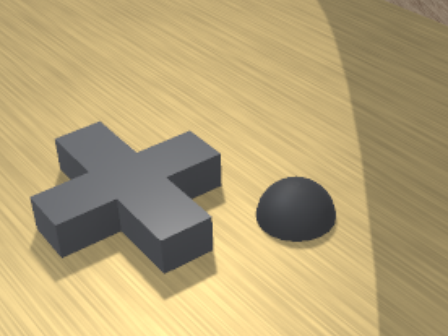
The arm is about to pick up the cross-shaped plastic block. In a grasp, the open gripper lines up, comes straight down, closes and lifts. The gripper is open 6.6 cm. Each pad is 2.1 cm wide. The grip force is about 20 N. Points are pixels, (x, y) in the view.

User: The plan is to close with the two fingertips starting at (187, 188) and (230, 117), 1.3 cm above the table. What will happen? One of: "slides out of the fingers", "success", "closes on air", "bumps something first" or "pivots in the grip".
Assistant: bumps something first
